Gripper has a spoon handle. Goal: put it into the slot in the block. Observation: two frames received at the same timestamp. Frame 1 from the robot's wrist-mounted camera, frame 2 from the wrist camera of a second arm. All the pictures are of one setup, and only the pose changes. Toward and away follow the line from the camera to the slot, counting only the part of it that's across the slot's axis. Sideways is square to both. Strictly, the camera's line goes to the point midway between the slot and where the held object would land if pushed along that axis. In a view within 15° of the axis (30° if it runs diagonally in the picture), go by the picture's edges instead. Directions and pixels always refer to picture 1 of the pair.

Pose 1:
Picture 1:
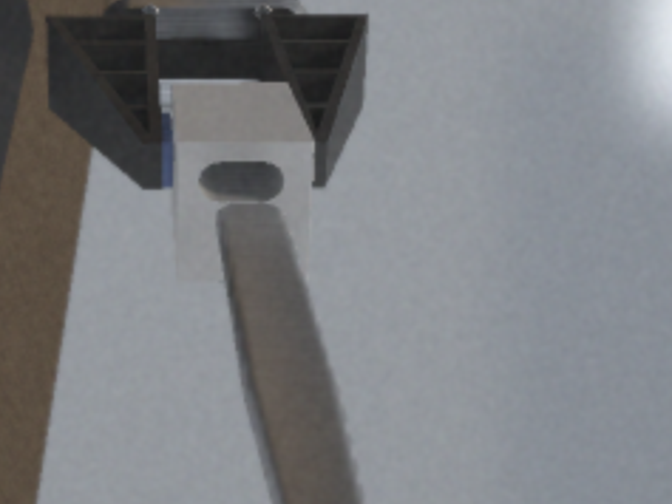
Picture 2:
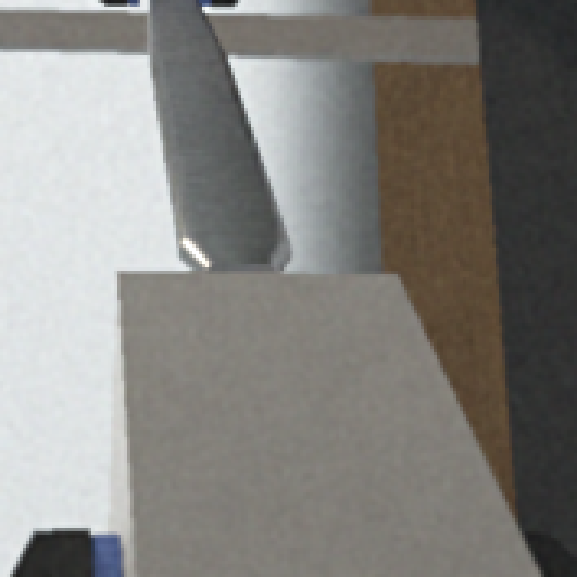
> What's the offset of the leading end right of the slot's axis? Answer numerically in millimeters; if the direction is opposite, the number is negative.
0.0
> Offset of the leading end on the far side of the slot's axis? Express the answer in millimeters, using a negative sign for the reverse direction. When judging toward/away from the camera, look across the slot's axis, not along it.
0.0
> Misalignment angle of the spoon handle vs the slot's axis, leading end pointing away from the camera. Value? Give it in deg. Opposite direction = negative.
0
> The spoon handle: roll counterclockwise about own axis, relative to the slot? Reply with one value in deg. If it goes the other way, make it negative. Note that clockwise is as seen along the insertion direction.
0

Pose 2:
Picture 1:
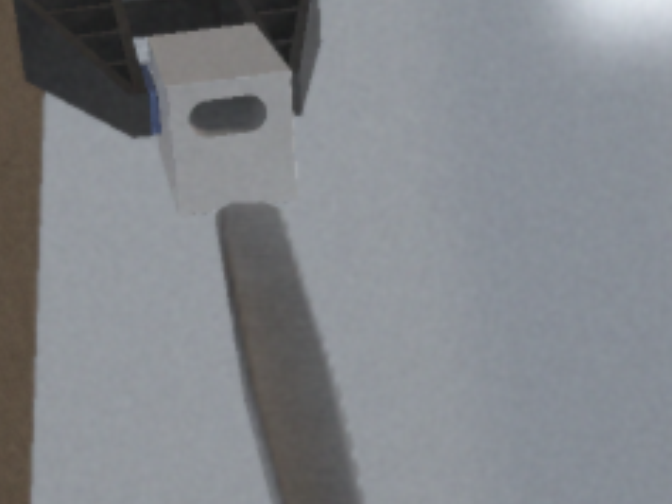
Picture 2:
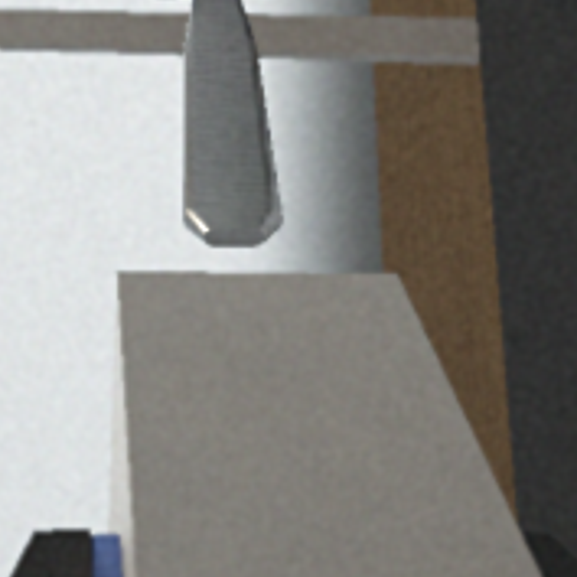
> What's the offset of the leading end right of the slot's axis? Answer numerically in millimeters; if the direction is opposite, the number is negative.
-4.2
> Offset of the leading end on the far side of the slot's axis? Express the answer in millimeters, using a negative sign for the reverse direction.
5.6
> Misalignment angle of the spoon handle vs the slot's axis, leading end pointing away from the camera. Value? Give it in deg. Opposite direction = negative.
3
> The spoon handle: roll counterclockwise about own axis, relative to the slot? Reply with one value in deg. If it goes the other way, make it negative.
-6
